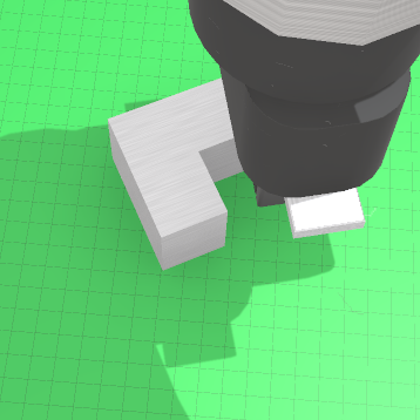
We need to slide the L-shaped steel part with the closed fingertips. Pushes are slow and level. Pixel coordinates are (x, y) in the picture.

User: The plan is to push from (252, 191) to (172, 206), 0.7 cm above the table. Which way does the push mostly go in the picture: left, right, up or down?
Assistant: left

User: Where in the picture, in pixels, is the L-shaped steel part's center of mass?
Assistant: (204, 152)

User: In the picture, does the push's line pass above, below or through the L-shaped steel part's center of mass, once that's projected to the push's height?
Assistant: Below it

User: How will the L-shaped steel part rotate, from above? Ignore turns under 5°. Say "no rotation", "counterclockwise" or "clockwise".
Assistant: clockwise
